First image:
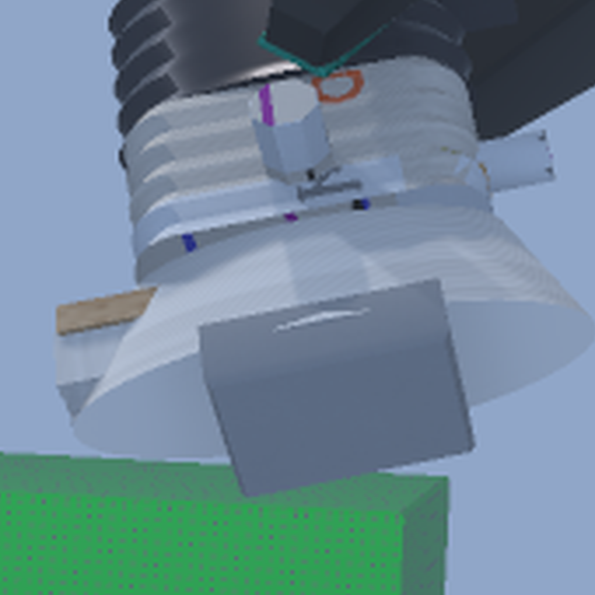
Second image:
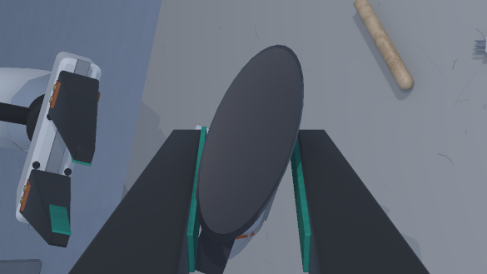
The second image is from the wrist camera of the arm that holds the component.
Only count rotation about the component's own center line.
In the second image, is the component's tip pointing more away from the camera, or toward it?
away
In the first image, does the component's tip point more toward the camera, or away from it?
toward
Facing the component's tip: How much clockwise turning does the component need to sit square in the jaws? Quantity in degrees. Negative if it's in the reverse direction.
20
